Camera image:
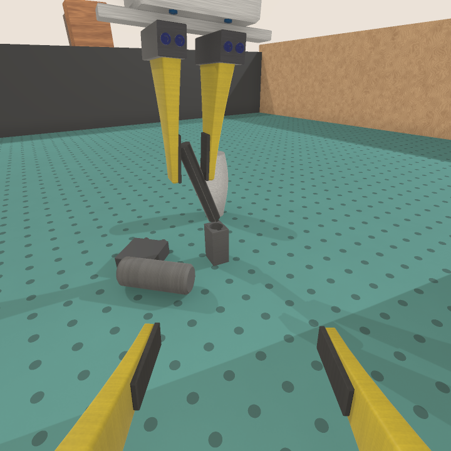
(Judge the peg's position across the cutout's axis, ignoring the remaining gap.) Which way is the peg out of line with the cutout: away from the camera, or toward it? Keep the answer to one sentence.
It is out of line away from the camera.
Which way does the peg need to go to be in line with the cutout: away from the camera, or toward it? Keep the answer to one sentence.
It needs to go toward the camera.
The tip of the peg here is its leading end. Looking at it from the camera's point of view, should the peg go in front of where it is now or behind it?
front
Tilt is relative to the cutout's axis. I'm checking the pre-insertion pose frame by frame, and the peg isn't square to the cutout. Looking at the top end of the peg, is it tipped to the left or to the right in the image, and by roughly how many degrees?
To the left, about 18°
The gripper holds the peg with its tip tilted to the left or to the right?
The tip is tilted to the right.
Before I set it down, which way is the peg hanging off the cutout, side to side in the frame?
Left
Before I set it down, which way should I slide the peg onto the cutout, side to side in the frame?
Right
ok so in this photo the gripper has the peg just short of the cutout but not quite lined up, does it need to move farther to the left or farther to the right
farther to the right
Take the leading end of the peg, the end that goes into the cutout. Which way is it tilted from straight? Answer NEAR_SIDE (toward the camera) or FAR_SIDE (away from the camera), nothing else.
FAR_SIDE
